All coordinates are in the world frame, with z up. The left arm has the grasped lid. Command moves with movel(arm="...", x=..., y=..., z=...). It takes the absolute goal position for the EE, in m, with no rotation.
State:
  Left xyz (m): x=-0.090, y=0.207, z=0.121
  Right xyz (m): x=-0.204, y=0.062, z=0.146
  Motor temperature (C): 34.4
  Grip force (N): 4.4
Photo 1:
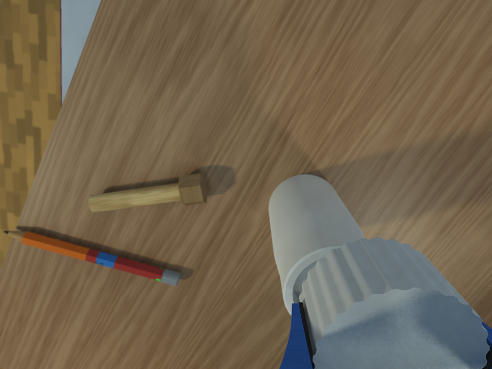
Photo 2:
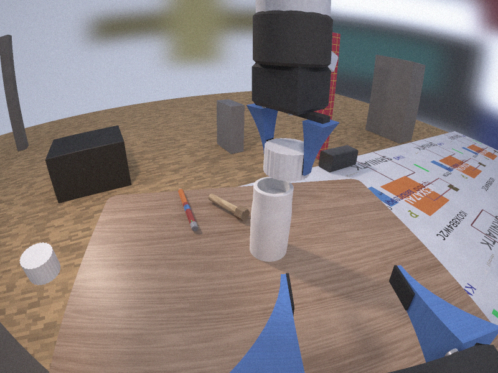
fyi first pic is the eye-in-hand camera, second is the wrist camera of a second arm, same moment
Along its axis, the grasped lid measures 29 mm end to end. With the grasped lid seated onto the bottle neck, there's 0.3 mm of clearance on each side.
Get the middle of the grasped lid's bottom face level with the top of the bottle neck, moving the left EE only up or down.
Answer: movel(arm="left", x=-0.090, y=0.207, z=0.103)
